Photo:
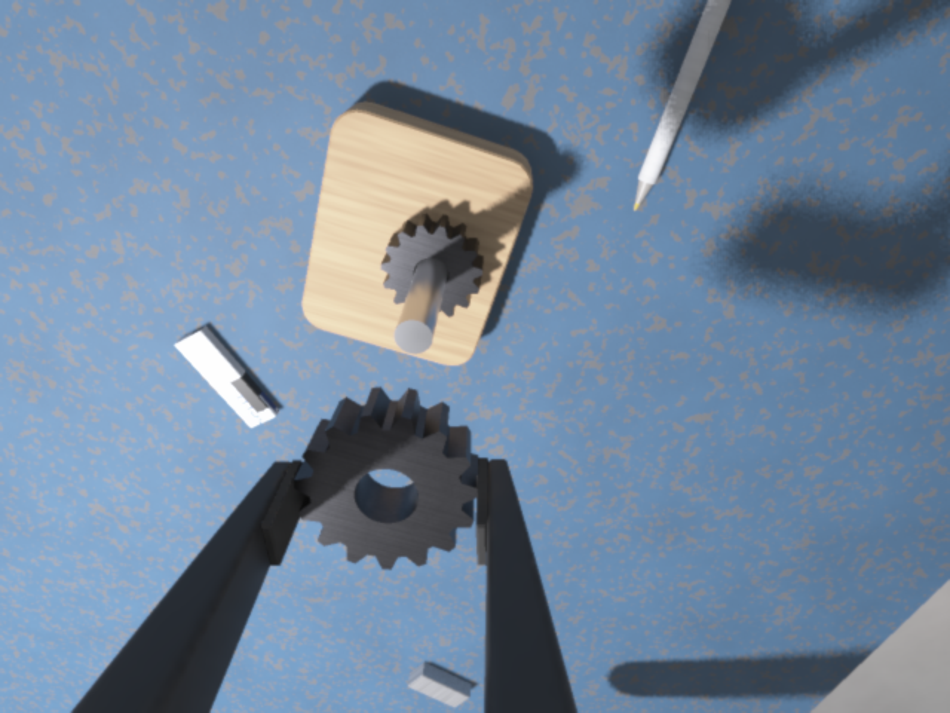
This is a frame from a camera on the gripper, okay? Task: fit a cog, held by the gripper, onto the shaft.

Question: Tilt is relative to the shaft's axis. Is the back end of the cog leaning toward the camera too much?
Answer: Yes
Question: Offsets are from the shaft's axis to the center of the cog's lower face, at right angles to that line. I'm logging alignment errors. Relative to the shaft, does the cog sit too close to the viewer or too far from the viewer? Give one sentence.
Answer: It sits too close to the viewer.
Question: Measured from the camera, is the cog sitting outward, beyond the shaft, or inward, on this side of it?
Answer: Inward
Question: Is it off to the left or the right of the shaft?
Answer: right
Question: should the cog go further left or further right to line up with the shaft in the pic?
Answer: further left
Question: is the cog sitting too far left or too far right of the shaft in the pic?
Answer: too far right
